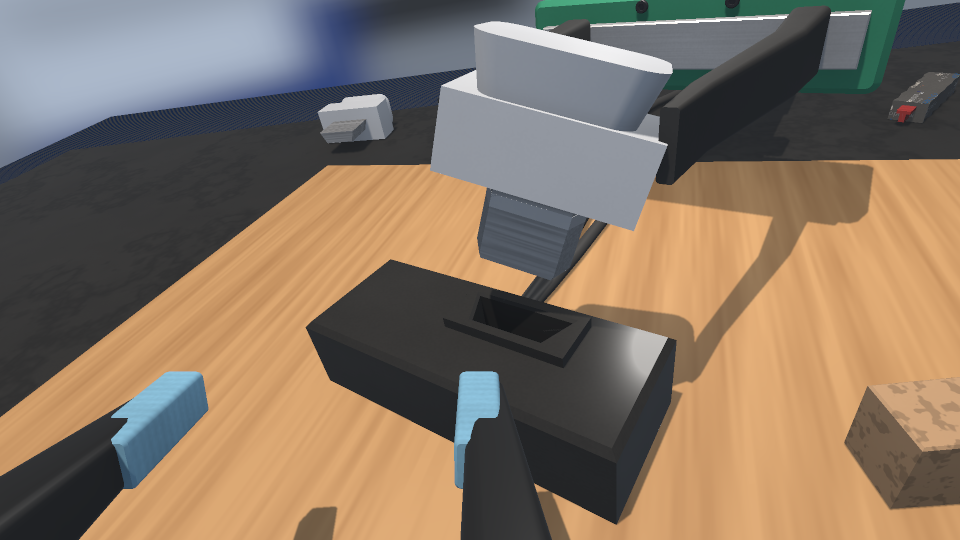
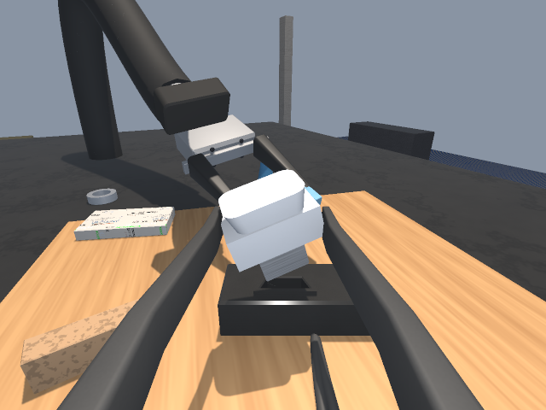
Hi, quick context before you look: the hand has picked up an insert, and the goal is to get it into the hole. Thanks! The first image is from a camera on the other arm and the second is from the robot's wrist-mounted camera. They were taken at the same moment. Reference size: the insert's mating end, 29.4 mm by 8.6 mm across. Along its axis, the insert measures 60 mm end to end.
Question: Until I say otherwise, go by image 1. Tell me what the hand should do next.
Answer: Swing the insert's top 19 degrees left, pivoting on its lower end. Turn it 16 degrees clockwise, as seen from its top. Move the insert 3 mm left and 6 mm toward the camera. Then slide it straight in.
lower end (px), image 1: (518, 262)
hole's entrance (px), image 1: (514, 317)
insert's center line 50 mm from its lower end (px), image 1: (563, 89)
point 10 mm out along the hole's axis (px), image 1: (510, 291)
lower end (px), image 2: (286, 268)
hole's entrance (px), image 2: (284, 282)
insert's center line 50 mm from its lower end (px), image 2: (265, 207)
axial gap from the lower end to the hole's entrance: 16 mm
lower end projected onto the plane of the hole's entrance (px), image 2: (285, 288)
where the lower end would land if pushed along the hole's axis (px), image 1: (523, 304)

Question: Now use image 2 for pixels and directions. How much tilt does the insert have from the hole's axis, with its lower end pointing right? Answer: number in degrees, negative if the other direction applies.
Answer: 14

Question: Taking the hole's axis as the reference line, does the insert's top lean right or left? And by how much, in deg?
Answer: left, 14 degrees

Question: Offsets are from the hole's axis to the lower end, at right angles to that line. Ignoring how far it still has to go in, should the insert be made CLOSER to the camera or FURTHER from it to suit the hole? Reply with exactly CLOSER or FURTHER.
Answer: FURTHER

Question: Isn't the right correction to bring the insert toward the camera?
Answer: No
